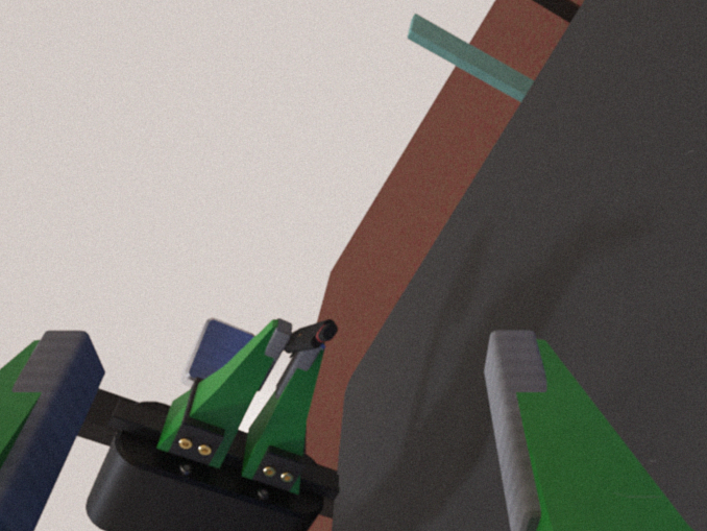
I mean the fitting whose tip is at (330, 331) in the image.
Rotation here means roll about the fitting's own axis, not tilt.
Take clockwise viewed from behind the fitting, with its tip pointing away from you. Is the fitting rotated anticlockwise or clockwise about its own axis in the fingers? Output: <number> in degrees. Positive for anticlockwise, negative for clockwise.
17
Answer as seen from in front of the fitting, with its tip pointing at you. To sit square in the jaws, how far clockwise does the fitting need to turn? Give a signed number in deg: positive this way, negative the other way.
-17
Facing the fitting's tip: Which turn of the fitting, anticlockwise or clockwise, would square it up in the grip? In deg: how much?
Anticlockwise, 17 degrees
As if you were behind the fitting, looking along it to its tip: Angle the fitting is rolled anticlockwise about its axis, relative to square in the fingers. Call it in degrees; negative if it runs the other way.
17
